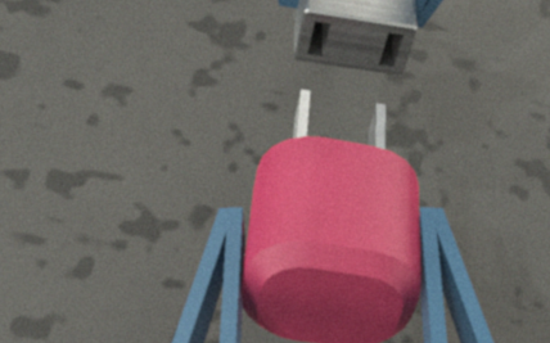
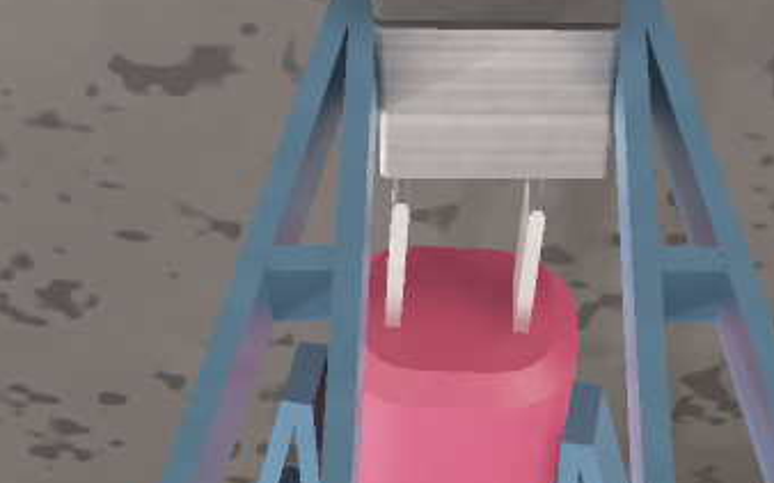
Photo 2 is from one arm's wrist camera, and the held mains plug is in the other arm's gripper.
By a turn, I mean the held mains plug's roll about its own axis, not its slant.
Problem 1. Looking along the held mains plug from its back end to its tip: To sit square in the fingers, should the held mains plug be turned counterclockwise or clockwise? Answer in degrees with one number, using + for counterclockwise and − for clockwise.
10.3
